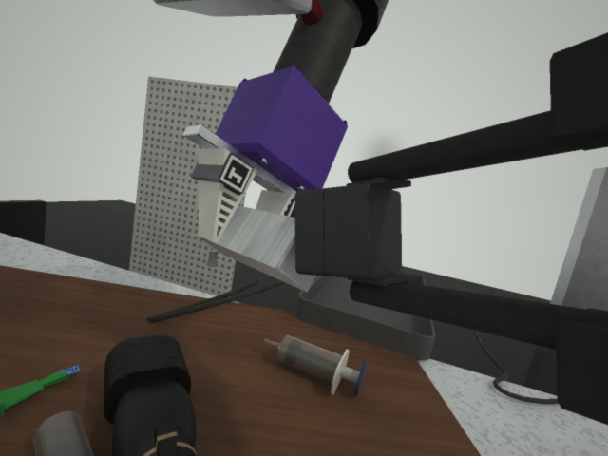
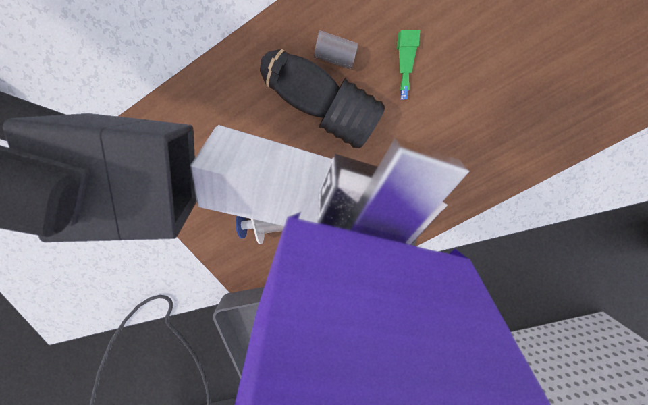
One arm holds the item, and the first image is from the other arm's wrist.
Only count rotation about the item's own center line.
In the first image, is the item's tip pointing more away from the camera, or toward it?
Toward
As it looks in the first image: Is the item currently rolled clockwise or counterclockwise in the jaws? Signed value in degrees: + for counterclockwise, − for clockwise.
-10.9
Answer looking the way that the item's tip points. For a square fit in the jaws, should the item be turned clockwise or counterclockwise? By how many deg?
Clockwise, 10.9°
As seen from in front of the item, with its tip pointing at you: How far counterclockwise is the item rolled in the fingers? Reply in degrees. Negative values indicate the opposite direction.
-10.9
